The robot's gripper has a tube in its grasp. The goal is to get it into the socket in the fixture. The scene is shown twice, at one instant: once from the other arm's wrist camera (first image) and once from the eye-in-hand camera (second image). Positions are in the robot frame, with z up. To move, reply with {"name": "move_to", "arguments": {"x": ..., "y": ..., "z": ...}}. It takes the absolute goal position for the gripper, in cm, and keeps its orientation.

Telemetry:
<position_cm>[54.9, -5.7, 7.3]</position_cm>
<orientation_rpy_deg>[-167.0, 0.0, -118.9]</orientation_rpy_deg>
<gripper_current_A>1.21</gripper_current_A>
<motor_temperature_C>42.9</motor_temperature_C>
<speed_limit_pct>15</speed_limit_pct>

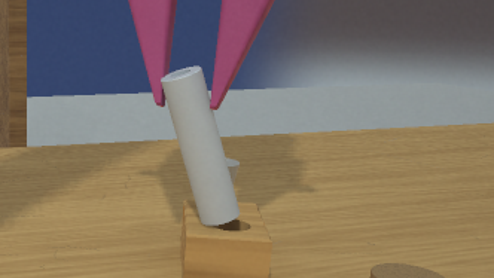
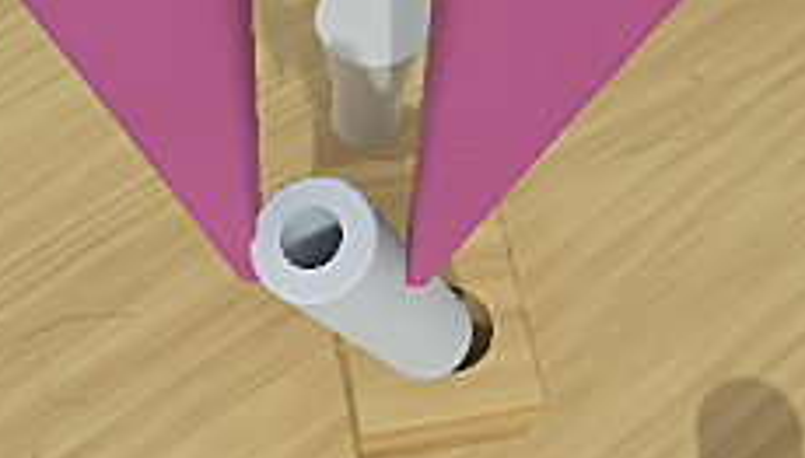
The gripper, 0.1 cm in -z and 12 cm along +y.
{"name": "move_to", "arguments": {"x": 54.9, "y": 6.3, "z": 7.2}}
